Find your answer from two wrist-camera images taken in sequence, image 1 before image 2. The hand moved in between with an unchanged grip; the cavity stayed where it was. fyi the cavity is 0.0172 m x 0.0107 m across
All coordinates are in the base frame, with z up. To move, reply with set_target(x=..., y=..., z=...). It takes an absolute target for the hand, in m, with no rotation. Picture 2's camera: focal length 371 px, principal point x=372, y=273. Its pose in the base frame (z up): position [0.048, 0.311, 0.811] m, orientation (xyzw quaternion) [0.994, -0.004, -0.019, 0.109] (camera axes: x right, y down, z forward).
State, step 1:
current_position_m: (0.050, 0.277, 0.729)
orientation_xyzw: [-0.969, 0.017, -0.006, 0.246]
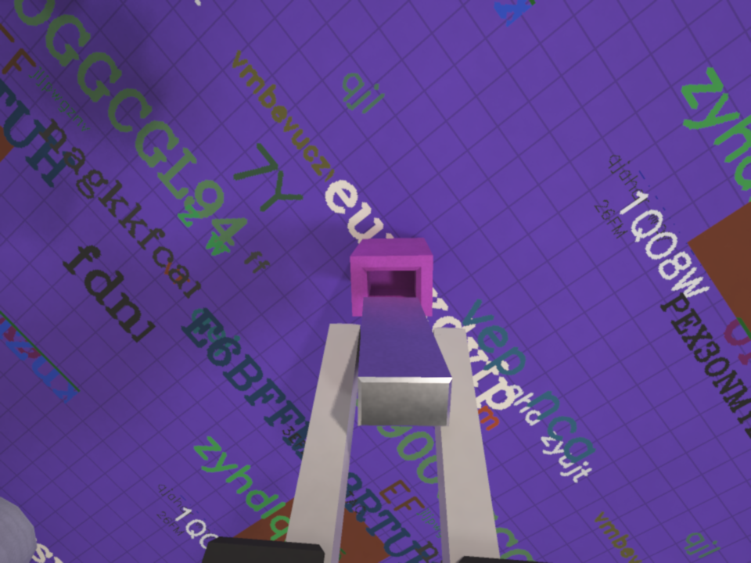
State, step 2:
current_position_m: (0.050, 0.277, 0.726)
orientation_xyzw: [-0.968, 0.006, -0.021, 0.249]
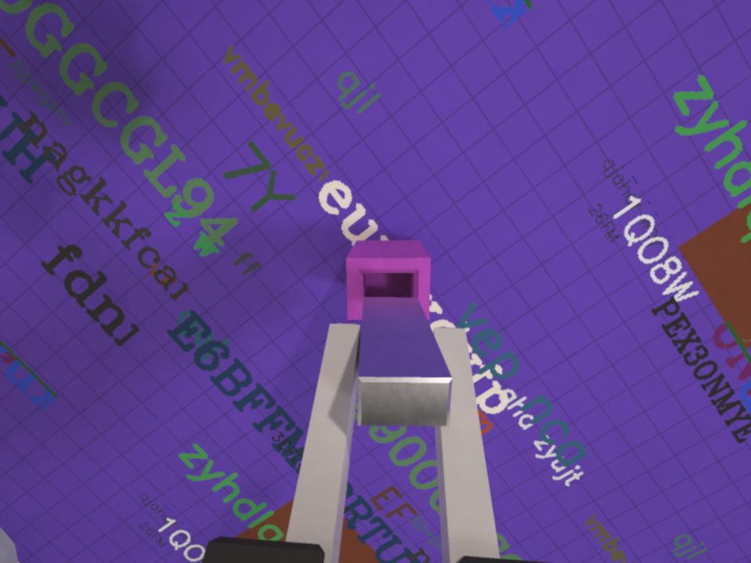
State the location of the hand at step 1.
(0.050, 0.277, 0.729)
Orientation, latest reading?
[-0.968, 0.006, -0.021, 0.249]
